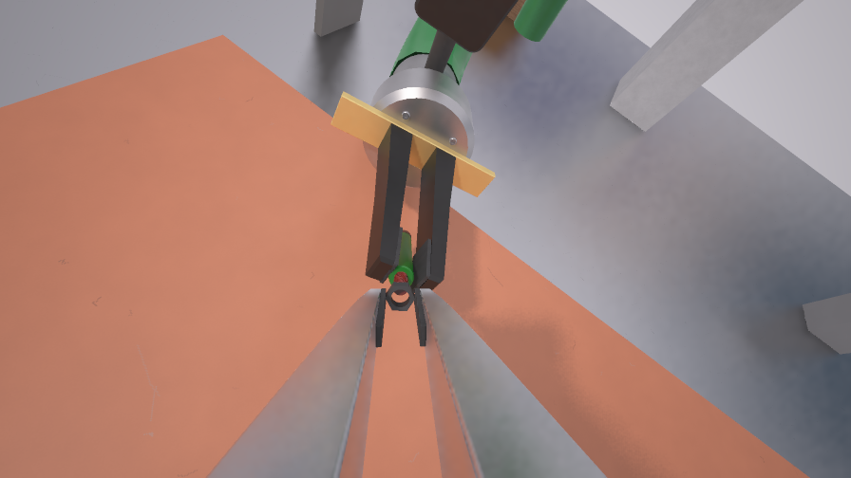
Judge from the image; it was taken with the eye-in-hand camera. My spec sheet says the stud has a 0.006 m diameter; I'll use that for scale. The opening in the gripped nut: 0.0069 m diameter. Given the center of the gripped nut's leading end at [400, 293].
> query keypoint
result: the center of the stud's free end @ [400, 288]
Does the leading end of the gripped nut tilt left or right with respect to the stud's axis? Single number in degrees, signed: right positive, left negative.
-2

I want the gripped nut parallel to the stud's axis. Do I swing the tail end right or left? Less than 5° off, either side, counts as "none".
none

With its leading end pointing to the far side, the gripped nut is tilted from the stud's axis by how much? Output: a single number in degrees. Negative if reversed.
0

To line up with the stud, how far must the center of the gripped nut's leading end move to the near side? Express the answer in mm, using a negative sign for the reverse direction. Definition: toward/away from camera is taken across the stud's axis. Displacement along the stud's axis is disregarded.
2

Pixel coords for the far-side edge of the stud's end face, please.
[400, 295]

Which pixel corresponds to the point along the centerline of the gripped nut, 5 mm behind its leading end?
[400, 298]

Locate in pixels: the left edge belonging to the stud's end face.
[392, 288]

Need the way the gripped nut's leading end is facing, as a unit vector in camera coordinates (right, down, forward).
[-0.08, -0.17, 0.98]

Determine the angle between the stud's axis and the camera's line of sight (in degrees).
18°

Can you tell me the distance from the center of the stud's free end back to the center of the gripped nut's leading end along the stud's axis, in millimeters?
0 mm

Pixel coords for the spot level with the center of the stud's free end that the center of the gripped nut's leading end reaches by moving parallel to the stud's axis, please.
[400, 293]

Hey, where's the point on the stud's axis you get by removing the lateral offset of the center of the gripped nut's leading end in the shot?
[400, 288]
